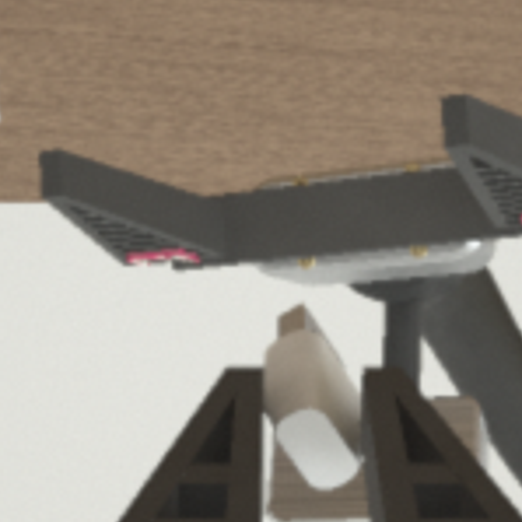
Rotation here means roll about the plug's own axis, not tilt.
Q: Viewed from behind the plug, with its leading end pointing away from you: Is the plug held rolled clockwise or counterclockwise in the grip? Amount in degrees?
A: 32° counterclockwise

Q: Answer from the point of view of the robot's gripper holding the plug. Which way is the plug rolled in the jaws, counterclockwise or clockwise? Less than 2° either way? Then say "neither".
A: counterclockwise

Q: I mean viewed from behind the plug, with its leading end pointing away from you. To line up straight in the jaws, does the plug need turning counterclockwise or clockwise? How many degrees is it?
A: 32° clockwise

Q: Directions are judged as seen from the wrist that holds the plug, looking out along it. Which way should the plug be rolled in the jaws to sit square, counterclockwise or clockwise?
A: clockwise
